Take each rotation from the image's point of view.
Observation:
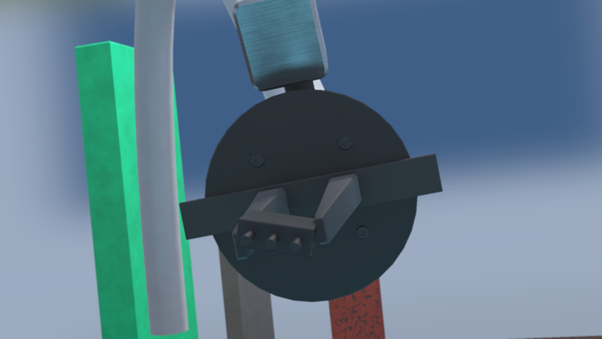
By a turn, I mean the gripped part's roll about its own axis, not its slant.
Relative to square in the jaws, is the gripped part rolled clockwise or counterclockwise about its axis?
clockwise
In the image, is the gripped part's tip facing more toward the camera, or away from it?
toward
